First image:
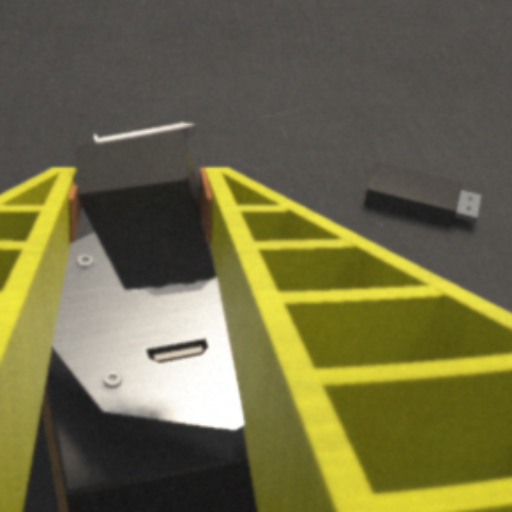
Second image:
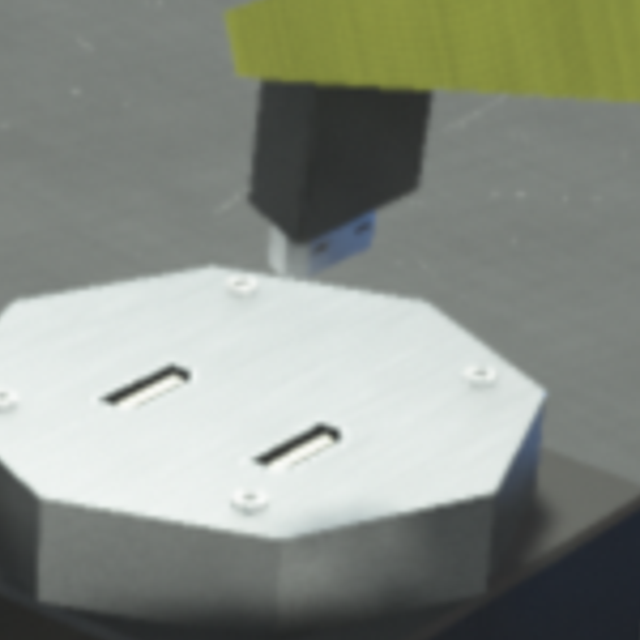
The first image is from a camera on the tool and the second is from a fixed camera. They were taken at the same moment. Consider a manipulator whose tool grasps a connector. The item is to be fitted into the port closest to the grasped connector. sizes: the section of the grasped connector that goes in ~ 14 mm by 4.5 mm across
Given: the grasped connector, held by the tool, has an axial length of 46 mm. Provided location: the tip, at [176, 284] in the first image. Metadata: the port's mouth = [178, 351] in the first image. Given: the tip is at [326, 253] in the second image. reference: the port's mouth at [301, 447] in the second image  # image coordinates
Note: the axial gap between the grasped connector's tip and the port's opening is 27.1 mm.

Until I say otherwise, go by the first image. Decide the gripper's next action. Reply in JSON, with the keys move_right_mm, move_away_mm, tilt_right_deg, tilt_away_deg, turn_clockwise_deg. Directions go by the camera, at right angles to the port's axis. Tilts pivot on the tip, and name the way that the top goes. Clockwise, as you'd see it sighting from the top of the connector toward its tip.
{"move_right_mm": 0.7, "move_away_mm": 3.3, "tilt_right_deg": 10, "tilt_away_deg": 17, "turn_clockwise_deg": -12}
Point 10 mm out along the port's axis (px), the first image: [179, 324]
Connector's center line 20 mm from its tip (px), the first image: [158, 238]
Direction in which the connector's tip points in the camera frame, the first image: [0.20, 0.64, 0.74]
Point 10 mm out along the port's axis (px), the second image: [305, 373]
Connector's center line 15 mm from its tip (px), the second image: [338, 158]
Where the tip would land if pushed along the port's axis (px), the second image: [313, 459]
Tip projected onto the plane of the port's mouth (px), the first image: [175, 362]

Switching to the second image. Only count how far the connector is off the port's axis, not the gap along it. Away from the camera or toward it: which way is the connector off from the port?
toward

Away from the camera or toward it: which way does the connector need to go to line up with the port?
away
